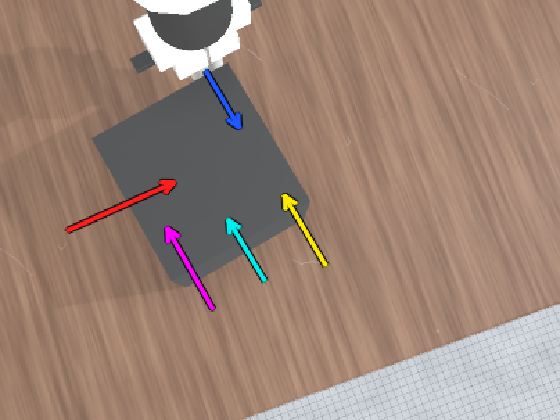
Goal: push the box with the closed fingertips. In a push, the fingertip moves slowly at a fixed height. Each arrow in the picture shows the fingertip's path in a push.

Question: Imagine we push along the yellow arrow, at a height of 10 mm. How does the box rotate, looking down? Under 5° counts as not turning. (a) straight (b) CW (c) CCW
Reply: c
